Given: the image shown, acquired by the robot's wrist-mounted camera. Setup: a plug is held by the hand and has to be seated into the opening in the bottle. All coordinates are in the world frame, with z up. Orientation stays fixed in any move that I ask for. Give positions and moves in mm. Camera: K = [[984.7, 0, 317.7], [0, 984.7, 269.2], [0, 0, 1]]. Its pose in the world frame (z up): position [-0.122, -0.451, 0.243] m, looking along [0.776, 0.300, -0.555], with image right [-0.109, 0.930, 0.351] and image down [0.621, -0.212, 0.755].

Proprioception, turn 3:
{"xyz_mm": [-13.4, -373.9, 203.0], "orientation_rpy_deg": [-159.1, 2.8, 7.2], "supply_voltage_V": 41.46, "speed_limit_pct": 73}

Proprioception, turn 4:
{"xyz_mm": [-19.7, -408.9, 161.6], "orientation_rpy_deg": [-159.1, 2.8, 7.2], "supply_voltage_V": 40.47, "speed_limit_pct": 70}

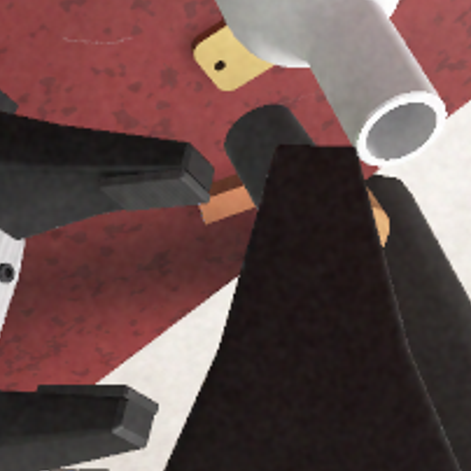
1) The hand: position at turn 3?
[-13.4, -373.9, 203.0]
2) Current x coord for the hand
-19.7
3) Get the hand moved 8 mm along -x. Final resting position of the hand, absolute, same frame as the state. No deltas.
[-27.7, -408.9, 161.6]
